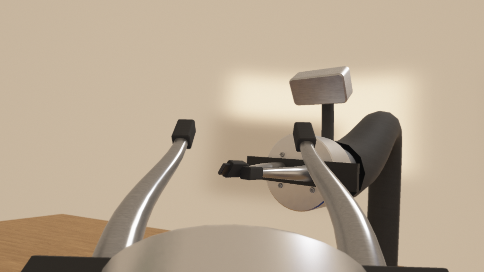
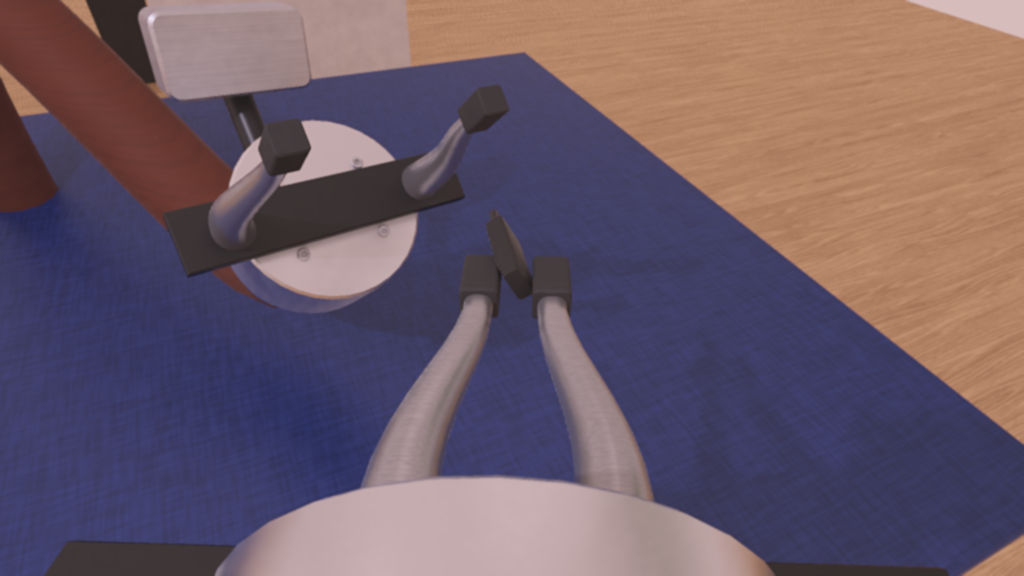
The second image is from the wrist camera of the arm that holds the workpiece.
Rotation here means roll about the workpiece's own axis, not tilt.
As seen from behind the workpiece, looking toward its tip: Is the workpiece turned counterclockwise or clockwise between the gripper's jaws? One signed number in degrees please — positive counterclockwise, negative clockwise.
29

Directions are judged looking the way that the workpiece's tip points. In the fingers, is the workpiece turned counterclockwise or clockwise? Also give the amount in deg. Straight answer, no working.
29° counterclockwise
